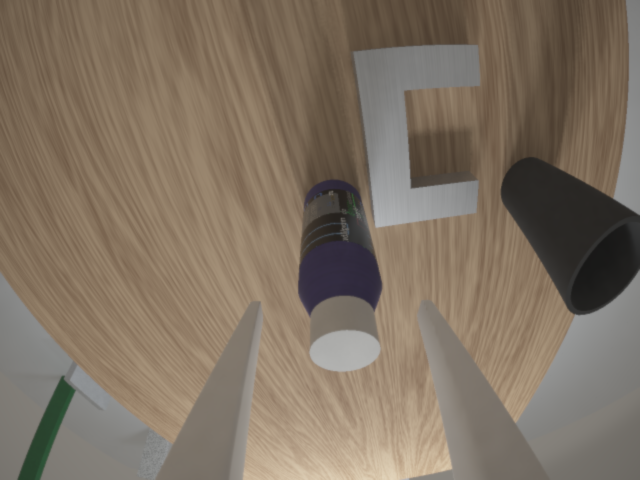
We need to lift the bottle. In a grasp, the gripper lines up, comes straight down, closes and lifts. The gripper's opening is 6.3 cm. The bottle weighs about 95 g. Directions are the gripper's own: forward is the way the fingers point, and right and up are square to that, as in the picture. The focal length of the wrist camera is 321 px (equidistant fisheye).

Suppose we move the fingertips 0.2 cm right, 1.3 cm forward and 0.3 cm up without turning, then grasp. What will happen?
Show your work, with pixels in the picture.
Open fingertips: [269, 282] and [417, 281]
Their height above the table: 9.7 cm
Way in: clear.
The fingers overlap it by 2.4 cm from their tips.
They meet a corner or a slope.
That's too steep for friction to hold.
Answer: It slips out as the fingers close.

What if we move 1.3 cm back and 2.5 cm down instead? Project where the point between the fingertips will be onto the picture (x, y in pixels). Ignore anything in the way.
[340, 371]

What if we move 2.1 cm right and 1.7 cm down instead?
[388, 335]

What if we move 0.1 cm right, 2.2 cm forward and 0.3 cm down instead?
[341, 279]

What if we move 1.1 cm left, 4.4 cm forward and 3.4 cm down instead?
[314, 294]

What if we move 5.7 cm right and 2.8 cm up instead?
[495, 250]

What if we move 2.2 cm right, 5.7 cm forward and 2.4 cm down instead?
[372, 266]

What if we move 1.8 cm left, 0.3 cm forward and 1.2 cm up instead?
[295, 283]

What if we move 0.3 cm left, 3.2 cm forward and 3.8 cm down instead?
[329, 314]
